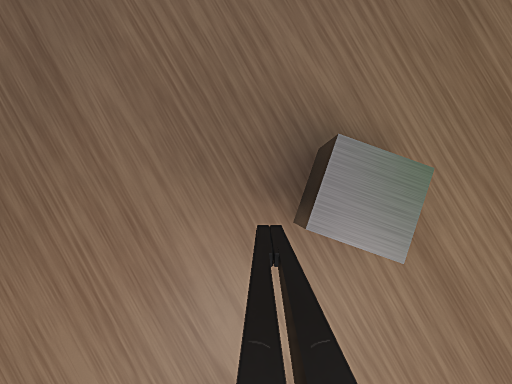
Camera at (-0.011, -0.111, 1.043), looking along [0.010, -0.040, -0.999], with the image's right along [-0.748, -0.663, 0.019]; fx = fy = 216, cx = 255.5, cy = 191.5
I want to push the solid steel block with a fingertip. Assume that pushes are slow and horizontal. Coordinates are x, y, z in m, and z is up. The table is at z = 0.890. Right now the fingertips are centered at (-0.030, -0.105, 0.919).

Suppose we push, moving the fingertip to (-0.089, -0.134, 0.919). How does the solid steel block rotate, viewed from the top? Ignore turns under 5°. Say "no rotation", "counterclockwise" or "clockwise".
no rotation

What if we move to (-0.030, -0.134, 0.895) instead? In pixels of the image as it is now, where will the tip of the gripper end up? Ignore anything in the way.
(294, 193)

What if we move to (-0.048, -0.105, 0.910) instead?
(289, 247)
